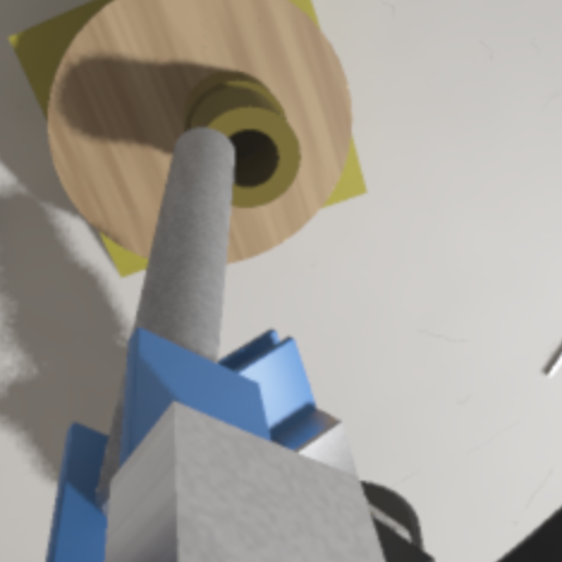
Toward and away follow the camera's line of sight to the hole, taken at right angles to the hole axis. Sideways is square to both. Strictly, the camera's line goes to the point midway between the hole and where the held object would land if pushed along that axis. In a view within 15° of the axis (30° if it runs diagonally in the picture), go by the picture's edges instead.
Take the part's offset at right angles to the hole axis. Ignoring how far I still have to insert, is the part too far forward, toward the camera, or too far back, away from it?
It's too far forward.

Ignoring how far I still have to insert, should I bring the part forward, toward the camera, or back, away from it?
I should bring it back.

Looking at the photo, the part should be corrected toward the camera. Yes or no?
No

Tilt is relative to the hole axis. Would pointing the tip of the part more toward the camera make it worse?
Yes

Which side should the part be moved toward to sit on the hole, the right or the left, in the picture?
right

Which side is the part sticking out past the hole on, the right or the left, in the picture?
left

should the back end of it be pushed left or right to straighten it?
right

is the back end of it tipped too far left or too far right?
left
